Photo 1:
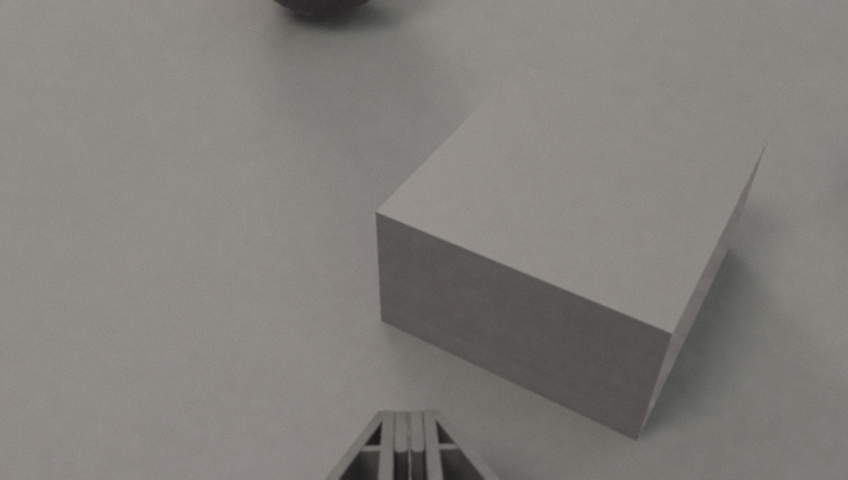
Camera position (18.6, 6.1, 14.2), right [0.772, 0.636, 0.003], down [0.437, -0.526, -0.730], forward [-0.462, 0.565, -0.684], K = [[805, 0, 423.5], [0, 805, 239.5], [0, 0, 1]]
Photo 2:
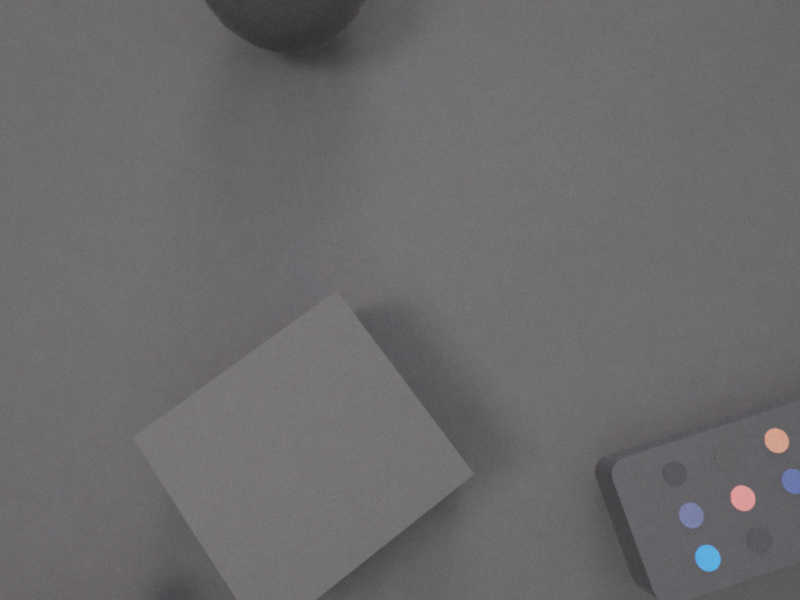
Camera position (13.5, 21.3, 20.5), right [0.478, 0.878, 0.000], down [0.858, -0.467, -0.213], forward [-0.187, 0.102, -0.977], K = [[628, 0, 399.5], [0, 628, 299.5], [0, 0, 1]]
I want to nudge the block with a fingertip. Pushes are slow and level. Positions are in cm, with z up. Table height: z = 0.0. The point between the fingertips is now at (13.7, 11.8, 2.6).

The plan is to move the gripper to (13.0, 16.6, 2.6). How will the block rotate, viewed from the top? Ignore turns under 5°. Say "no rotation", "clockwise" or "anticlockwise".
no rotation

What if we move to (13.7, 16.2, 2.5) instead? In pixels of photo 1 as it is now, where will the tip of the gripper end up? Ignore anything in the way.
(550, 291)

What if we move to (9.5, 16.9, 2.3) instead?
(414, 196)
